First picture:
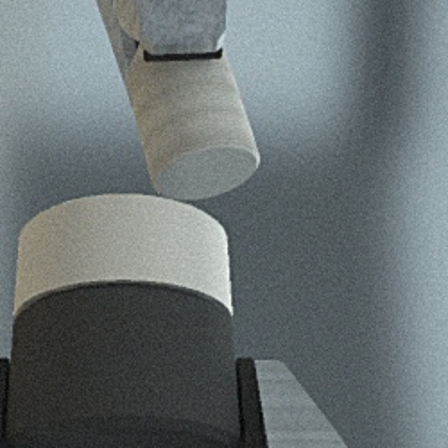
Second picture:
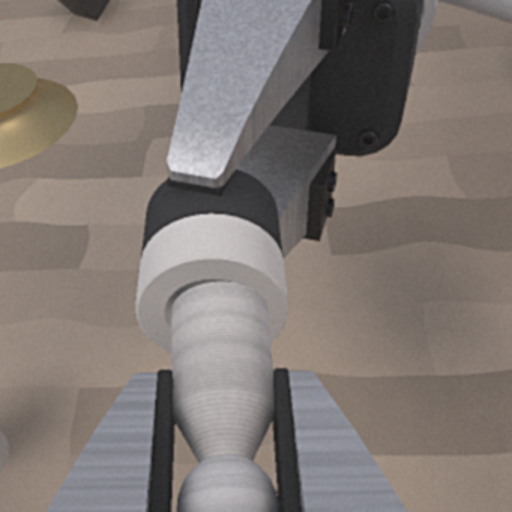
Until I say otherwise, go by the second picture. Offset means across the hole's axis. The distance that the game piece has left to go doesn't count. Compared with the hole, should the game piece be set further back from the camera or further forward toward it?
Further back
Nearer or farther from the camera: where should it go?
farther
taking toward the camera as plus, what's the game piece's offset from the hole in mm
+10 mm
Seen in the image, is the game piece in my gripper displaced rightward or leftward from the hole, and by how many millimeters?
Rightward, 1 mm
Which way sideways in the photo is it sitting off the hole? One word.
right
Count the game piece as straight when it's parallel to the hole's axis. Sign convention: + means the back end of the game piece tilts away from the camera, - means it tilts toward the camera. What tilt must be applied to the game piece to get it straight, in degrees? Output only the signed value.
-11.5
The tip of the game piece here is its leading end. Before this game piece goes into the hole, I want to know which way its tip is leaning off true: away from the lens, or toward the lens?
Toward the lens
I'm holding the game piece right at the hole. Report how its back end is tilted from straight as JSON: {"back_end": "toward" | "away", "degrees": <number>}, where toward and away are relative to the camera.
{"back_end": "away", "degrees": 11.5}
